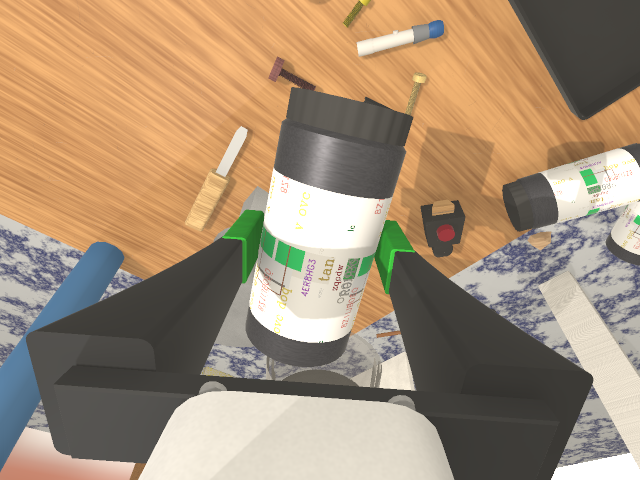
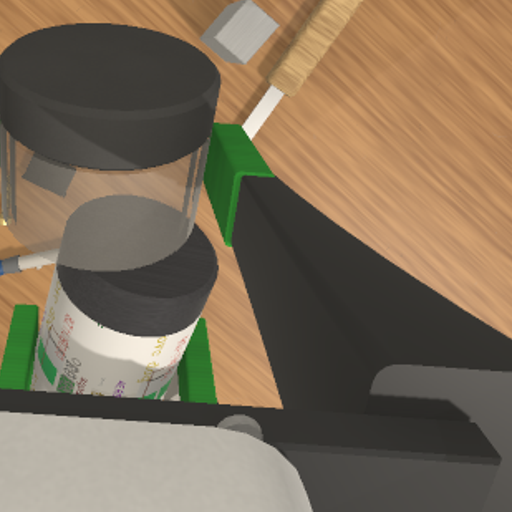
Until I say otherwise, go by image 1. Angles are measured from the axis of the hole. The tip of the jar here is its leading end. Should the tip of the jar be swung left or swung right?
It should be swung right.
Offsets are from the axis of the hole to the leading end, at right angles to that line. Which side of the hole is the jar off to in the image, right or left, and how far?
Left, 16.2 mm
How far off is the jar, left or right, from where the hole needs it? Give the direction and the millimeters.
16.2 mm left
